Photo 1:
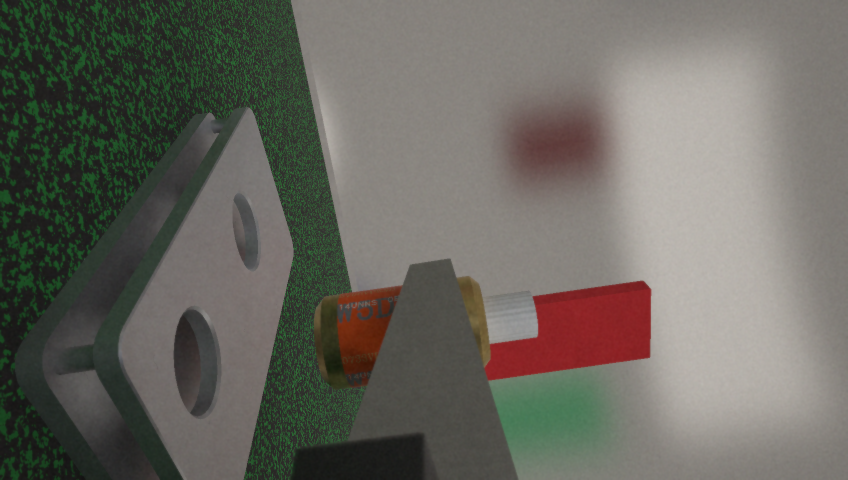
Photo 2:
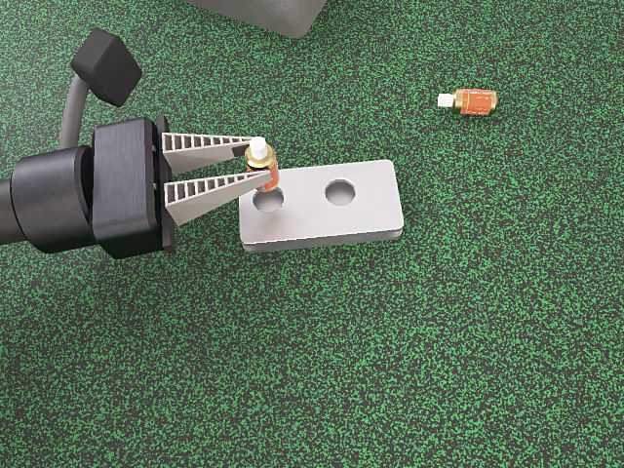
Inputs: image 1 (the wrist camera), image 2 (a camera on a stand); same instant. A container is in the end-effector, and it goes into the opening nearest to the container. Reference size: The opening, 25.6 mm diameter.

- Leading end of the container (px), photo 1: [323, 343]
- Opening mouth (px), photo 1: [199, 361]
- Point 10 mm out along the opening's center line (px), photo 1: [240, 355]
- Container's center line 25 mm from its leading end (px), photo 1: [424, 329]
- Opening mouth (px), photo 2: [268, 198]
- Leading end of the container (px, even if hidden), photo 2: [265, 180]
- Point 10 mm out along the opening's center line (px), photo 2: [267, 192]
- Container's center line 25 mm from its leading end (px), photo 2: [261, 163]
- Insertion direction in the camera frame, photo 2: [0.03, 0.43, 0.90]
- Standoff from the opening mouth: 30.2 mm
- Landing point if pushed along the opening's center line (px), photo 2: [269, 199]
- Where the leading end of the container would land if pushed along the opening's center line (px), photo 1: [201, 360]
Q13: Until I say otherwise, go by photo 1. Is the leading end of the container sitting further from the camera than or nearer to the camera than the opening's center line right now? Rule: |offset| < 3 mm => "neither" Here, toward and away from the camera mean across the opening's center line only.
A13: neither
